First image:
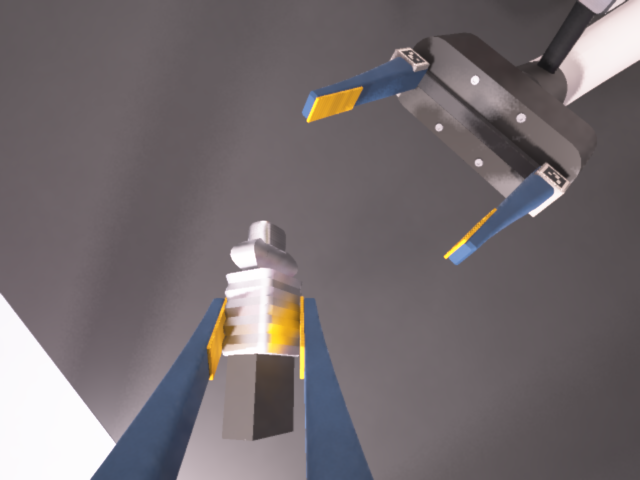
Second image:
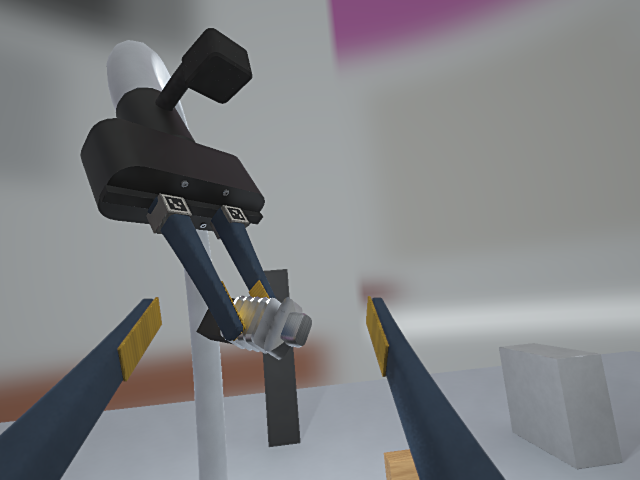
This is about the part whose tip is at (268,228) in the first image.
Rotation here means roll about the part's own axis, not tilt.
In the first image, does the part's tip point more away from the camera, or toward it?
away
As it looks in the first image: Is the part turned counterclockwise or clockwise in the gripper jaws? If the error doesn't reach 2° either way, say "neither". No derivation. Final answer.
counterclockwise
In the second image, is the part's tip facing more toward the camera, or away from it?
toward
